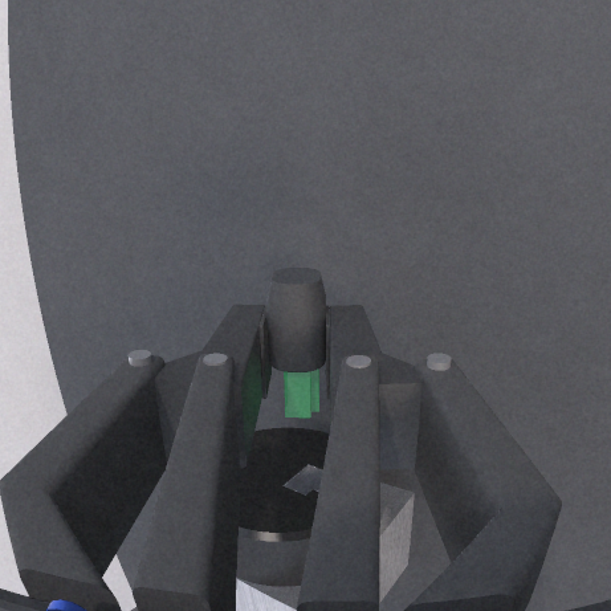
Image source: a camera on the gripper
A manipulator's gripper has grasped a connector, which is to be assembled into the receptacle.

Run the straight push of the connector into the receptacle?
No. Roll the connector 33° clockwise, as seen from its tail end. Shift the connector 1 mm right and 2 mm away from the camera. Then guide it straight in.

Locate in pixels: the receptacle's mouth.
(307, 479)

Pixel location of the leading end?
(298, 407)

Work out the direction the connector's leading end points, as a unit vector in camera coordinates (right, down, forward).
[0.00, 0.98, 0.17]

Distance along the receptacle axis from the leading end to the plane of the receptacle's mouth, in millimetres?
27 mm

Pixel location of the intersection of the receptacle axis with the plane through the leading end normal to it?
(303, 403)

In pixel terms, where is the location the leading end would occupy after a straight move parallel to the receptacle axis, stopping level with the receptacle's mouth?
(302, 483)
